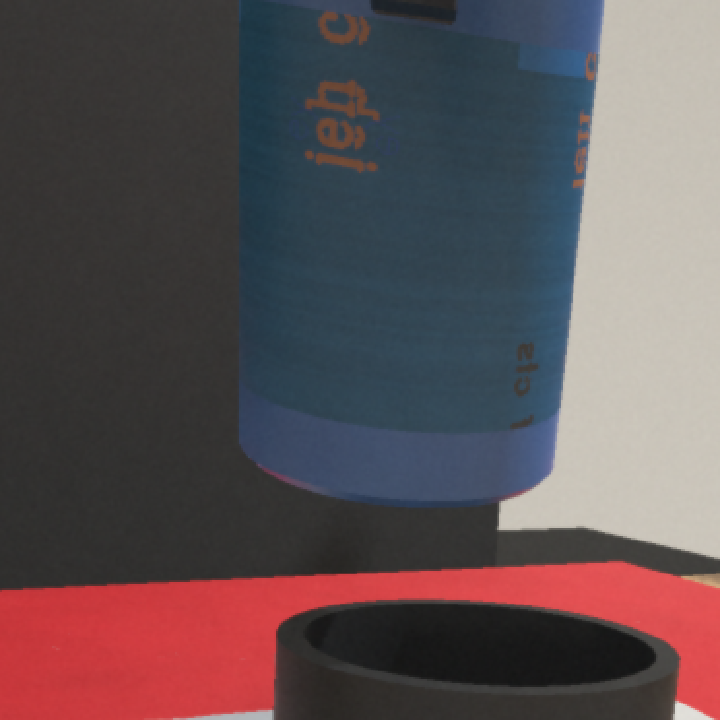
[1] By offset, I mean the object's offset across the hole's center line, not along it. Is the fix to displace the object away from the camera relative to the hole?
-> No
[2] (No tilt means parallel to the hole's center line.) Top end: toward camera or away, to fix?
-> away
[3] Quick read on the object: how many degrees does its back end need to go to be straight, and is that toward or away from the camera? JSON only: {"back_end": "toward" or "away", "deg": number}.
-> {"back_end": "away", "deg": 12}
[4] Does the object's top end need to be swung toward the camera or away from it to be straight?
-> The top end needs to be swung away from the camera.
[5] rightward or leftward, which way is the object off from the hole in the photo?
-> leftward
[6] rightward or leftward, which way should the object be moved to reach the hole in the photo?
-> rightward
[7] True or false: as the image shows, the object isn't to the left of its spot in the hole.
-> False
